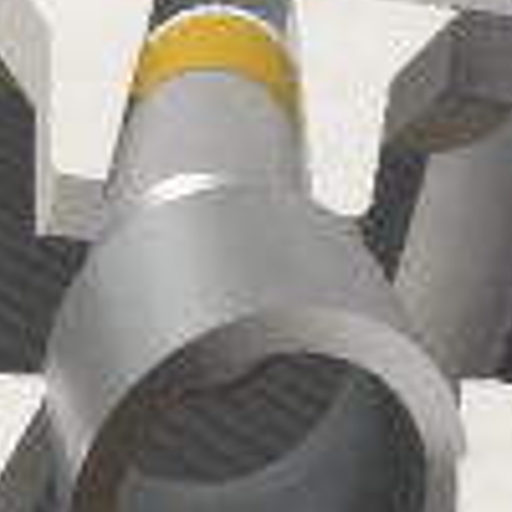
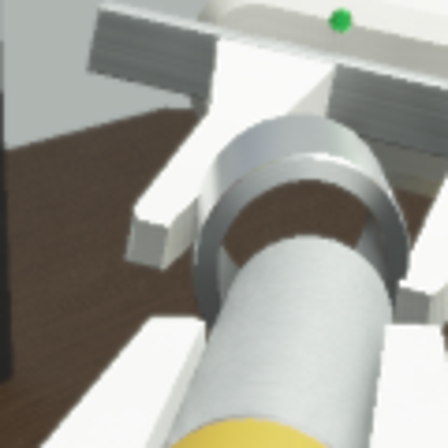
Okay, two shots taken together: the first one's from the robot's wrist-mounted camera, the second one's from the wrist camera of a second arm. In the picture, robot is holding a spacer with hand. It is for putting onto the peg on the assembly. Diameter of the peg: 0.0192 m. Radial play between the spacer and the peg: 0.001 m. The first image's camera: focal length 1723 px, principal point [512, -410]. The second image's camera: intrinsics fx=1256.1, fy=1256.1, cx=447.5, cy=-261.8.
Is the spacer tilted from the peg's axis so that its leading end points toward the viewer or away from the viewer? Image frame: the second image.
toward
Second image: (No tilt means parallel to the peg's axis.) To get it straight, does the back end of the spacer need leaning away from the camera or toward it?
Toward the camera
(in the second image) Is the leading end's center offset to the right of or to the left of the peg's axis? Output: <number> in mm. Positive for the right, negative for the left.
-2
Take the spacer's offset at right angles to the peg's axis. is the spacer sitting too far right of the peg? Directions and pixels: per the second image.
no
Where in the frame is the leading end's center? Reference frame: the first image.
[222, 352]
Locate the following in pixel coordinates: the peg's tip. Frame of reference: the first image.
[196, 292]
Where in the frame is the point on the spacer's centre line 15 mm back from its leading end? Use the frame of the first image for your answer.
[257, 454]
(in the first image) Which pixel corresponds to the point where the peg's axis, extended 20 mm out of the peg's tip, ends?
[188, 393]
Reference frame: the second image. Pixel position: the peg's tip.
[309, 316]
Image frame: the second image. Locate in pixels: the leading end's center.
[303, 265]
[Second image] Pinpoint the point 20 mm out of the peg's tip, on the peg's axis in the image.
[328, 245]
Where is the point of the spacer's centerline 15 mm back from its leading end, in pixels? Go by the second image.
[295, 226]
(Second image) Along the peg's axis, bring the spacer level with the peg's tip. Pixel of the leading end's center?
[289, 312]
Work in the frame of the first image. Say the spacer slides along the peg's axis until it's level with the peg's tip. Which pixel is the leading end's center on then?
[224, 291]
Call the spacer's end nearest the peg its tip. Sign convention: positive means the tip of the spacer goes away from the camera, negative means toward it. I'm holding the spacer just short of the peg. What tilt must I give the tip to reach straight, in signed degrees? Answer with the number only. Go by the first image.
5
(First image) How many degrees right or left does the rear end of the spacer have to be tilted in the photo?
11° left.
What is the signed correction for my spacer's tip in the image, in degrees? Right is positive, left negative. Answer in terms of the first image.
11°
